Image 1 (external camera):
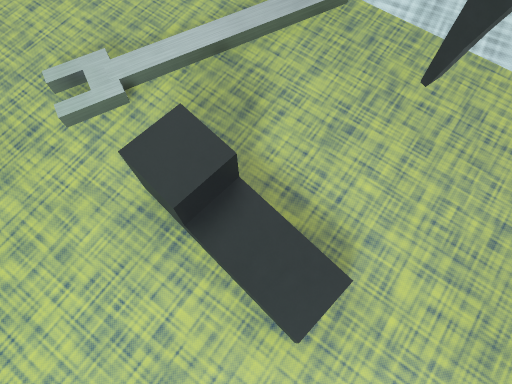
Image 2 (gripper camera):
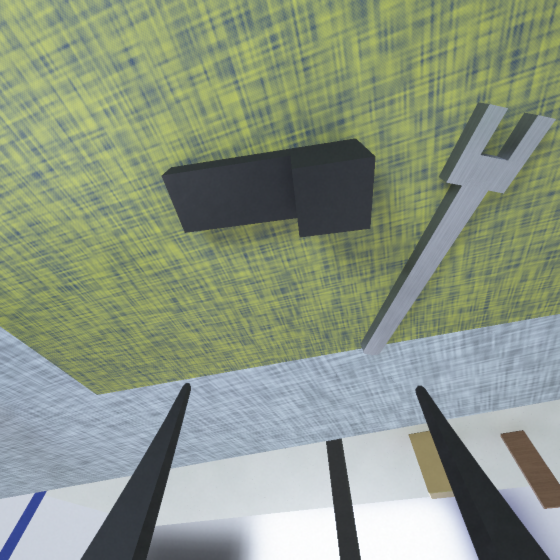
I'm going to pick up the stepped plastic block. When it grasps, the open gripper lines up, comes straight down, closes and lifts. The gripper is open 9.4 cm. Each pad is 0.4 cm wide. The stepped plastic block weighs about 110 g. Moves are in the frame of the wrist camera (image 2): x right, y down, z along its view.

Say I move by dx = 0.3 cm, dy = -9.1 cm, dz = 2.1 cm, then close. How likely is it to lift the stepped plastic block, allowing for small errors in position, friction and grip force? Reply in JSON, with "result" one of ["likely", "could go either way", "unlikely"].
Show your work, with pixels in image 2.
Open fingertips: (211, 184) and (401, 186)
Their height above the table: 4.7 cm
Way in: clear.
Between the pads: nothing. They close 0.4 cm short of it.
Answer: {"result": "unlikely"}
